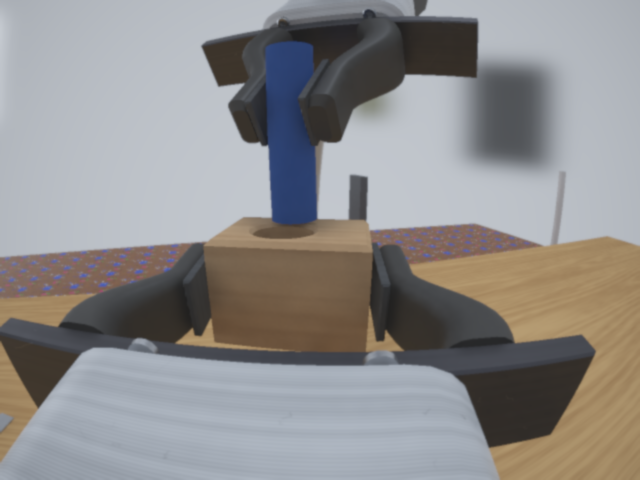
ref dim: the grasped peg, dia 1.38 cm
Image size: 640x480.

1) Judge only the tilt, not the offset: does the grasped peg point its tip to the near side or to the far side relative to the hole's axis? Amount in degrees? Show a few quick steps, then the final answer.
Tip at (294, 218)
50 mm back along its center line: (289, 52)
If it were straight, that would be at (295, 53)
The difference has a component of 0.7 px to the near side
At about 0.85 px/mm, that's 0.7 / 0.85 = 0.8 mm
Its rear end leans asin(0.8 / 50) = 1° that way, so its tip points to the far side
Answer: Far side, 1°
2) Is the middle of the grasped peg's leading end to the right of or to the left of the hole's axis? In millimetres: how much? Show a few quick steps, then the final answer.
Tip at (294, 218), hole at (283, 230)
Gap along the axis ≈ 0.7 mm
Pushed straight in, it lands at (294, 221)
Its miss has a component of 11.3 px right
Scale that way ≈ 3.47 px/mm
Offset = 11.3 / 3.47 = 3.3 mm
Answer: Right, 3.3 mm
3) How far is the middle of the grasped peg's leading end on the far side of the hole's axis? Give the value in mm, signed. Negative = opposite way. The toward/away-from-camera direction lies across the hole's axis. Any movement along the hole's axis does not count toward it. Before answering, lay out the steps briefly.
Tip at (294, 218), hole at (283, 230)
Gap along the axis ≈ 0.7 mm
Pushed straight in, it lands at (294, 221)
Its miss has a component of 8.8 px to the far side
Scale that way ≈ 0.78 px/mm
Offset = 8.8 / 0.78 = 11.3 mm
Answer: 11.3
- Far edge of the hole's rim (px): (283, 223)
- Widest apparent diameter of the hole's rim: 62 px
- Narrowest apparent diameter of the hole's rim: 15 px
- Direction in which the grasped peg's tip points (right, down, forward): [0.03, 0.96, 0.28]
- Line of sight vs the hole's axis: 76°
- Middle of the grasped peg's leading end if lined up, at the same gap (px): (283, 227)
